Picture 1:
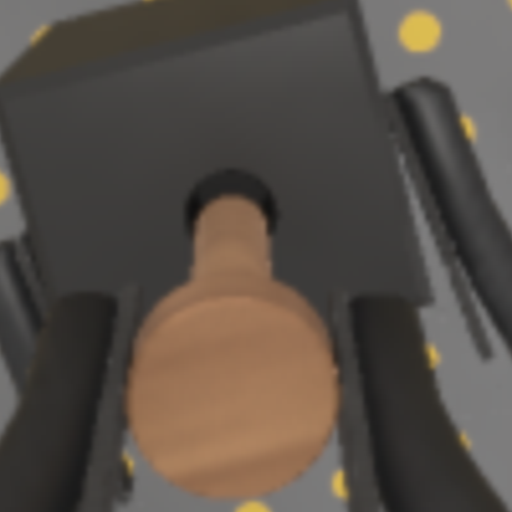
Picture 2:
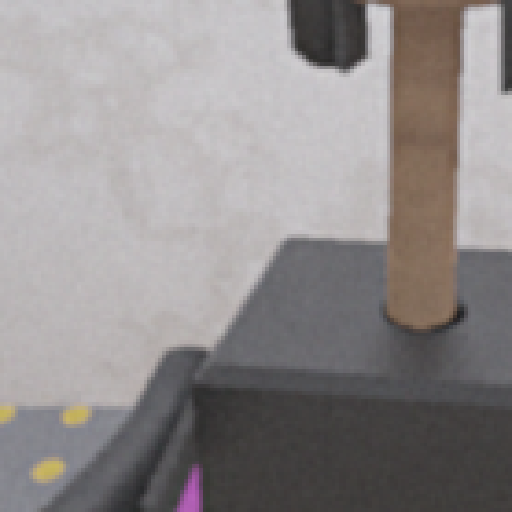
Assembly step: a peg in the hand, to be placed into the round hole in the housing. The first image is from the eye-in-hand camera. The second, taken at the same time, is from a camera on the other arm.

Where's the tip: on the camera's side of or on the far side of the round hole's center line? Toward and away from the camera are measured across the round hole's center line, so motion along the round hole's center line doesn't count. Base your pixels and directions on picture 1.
far side
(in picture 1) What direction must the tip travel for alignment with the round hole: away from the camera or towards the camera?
towards
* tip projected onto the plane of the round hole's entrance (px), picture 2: (420, 315)
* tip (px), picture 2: (420, 313)
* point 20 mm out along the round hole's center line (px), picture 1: (229, 267)
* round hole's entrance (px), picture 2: (424, 309)
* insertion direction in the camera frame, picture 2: [-0.03, 0.94, 0.33]
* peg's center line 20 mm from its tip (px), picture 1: (232, 286)
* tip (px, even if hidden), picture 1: (231, 229)
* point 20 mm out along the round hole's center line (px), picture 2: (427, 167)
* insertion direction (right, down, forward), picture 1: [-0.05, -0.12, 0.99]
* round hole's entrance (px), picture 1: (230, 215)
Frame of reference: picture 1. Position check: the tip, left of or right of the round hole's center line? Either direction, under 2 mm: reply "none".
none
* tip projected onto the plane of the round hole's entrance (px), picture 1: (231, 228)
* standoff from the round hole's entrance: 0 mm
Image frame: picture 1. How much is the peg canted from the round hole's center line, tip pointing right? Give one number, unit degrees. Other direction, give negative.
-1
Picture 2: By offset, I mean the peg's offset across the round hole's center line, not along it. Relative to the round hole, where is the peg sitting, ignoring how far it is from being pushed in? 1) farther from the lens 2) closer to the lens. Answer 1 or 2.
2
